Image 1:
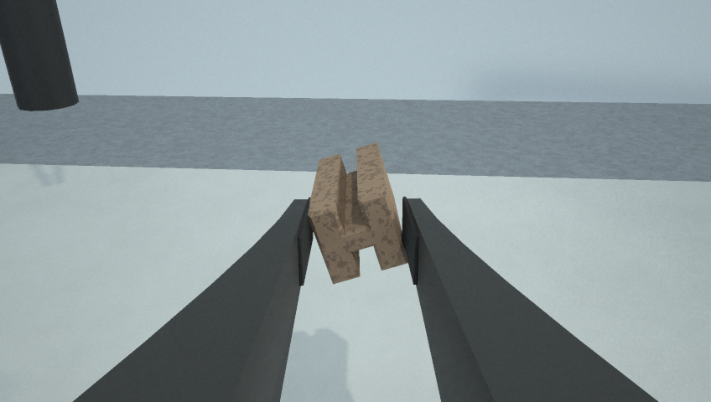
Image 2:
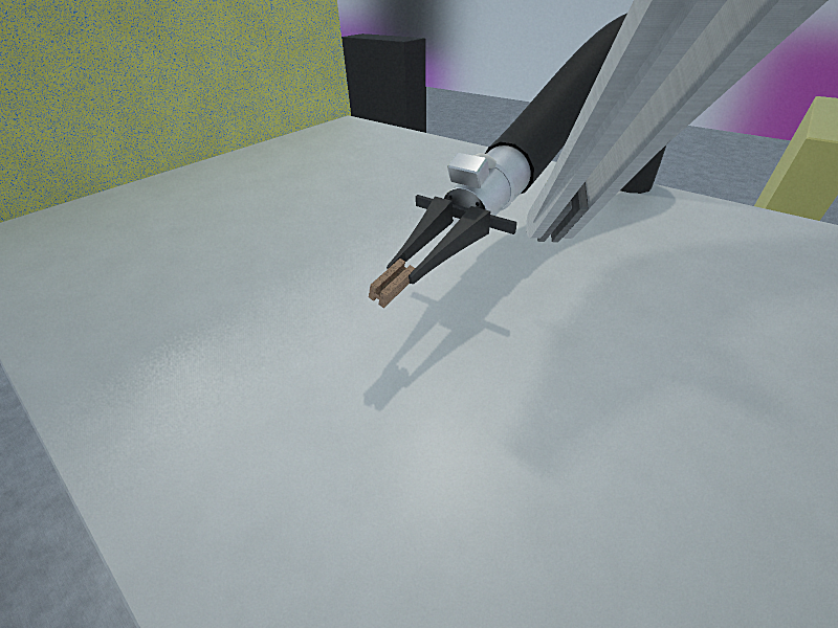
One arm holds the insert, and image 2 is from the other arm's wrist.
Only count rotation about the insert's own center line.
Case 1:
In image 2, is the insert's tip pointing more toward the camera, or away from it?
Toward
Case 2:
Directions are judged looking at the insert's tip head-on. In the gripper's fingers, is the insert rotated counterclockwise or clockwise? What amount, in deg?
Clockwise, 17°
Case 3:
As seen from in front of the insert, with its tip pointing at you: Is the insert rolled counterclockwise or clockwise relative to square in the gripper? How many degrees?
Clockwise, 17°
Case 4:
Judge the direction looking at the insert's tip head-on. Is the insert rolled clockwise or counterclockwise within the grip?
Clockwise
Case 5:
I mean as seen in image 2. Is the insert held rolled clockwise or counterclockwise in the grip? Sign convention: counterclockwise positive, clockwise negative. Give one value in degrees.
-17
